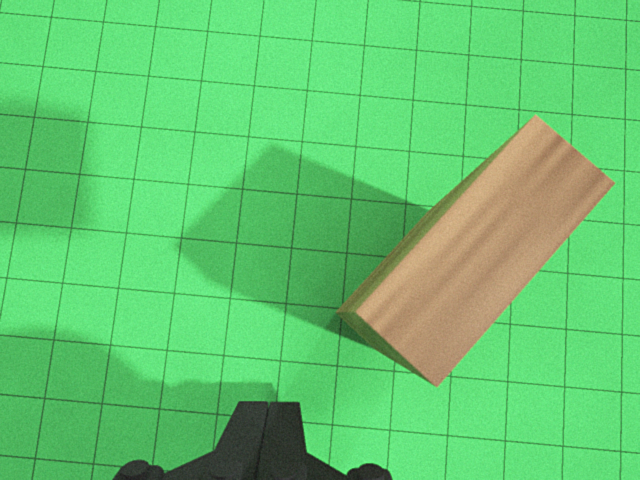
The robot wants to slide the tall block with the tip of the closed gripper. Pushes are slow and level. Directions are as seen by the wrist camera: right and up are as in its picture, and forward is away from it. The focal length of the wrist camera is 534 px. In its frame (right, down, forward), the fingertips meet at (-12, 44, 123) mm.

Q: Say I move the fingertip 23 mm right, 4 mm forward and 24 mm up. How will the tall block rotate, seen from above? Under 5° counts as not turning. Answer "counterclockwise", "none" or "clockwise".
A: none

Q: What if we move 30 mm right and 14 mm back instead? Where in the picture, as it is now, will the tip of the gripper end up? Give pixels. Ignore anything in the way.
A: (411, 456)
